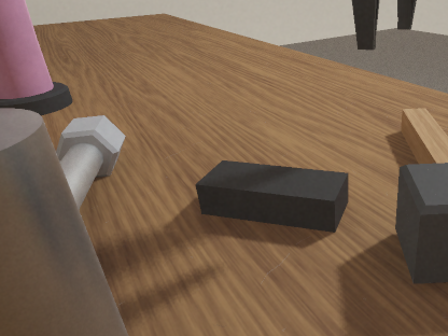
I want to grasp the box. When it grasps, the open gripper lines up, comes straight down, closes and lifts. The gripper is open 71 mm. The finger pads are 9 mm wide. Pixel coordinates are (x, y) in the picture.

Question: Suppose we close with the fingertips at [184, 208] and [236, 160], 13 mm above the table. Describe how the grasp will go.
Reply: It's held firmly, and lifts cleanly.
